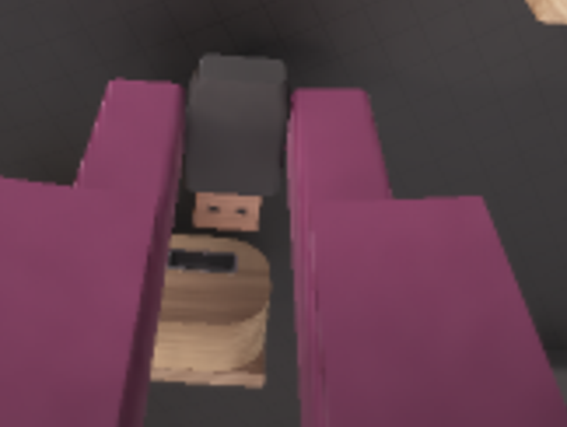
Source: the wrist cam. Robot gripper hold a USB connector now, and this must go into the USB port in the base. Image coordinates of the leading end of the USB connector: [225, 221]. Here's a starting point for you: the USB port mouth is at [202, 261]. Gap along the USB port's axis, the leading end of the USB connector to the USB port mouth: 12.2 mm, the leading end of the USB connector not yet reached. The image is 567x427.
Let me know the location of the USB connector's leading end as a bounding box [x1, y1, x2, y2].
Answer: [193, 211, 257, 231]
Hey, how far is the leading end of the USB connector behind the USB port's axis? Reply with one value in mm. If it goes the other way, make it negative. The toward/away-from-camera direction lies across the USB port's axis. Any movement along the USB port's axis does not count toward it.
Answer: -0.4
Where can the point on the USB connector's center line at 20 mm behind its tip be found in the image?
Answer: [233, 148]
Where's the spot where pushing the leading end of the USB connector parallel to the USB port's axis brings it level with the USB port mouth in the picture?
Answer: [222, 263]
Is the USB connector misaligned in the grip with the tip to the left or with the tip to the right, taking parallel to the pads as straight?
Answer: Left
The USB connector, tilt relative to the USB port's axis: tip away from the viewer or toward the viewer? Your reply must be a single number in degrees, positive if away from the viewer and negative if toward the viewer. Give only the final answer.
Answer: 4
